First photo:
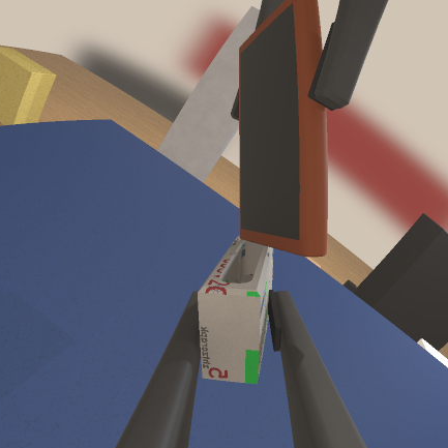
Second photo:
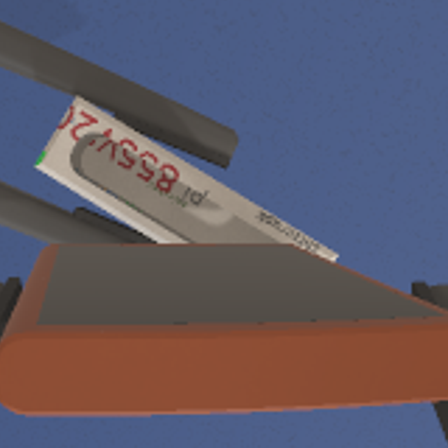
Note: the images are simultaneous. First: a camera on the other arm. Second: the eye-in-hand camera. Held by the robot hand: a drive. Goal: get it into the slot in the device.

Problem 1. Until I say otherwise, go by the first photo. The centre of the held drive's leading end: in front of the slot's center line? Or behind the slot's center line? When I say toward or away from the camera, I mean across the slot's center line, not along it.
Behind

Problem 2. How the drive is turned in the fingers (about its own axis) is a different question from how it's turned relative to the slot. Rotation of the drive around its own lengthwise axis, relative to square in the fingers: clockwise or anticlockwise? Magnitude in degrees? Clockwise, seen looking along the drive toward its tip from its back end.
0°

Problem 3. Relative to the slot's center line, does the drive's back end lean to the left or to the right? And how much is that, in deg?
Left, 1°

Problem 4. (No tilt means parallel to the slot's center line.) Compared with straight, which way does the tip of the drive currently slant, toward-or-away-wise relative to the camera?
Toward the camera

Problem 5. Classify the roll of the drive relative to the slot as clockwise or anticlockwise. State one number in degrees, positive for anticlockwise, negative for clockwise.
+31

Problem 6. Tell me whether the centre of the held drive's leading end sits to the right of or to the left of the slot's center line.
Right

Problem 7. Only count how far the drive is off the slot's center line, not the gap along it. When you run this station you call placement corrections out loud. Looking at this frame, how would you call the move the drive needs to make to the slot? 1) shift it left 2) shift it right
1
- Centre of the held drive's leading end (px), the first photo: (275, 245)
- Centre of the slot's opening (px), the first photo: (246, 255)
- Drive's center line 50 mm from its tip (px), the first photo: (275, 120)
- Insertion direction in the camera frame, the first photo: [-0.01, 0.96, 0.27]
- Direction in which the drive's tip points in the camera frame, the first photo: [0.00, 0.99, 0.14]
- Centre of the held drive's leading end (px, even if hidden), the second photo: (172, 265)
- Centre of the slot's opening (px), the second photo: (189, 215)
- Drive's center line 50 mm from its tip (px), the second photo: (203, 303)
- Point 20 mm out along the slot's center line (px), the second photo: (188, 218)
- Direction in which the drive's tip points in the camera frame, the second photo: [-0.14, -0.02, 0.99]
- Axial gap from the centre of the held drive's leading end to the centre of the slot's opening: 3.7 mm
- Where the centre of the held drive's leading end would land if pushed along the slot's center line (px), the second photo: (173, 263)
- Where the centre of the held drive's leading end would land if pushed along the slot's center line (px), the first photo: (275, 254)

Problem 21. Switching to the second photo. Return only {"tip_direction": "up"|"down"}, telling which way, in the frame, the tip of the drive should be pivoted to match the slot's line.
{"tip_direction": "down"}

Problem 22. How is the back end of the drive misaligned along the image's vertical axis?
Tilted down
